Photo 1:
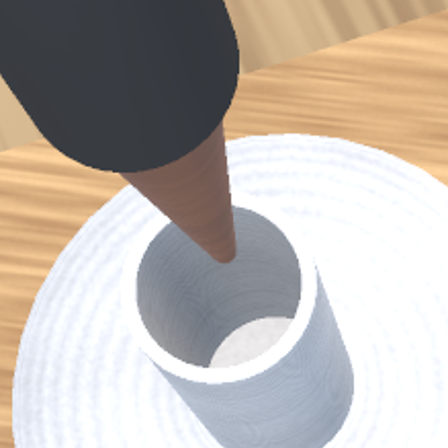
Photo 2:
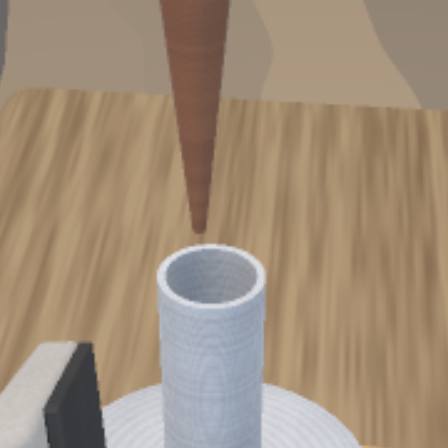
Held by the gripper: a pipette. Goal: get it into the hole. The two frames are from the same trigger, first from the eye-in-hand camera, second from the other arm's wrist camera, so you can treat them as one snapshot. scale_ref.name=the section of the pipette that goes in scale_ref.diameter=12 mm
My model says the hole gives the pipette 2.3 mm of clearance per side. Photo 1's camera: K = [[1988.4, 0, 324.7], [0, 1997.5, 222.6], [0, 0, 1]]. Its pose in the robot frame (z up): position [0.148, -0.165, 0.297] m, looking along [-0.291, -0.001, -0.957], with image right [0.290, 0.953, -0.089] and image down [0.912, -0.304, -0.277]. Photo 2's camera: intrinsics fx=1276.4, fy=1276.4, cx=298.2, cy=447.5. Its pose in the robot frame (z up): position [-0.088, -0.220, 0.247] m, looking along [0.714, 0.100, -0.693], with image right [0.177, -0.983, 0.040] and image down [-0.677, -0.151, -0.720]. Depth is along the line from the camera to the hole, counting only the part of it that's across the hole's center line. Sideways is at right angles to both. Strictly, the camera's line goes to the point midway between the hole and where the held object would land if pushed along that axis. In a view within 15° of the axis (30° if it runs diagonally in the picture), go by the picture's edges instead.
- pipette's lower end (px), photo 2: (199, 229)
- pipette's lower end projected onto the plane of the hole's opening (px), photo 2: (199, 274)
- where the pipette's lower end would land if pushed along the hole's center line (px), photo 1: (237, 277)
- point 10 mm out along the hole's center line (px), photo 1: (203, 259)
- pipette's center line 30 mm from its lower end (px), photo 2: (196, 70)
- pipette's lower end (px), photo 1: (224, 251)
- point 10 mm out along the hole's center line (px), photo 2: (211, 229)
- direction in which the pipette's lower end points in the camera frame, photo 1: [0.09, 0.28, 0.96]
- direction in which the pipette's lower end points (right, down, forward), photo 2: [-0.04, 0.72, 0.69]
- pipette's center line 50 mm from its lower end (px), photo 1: (127, 61)
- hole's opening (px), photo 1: (218, 285)
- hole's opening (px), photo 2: (211, 275)
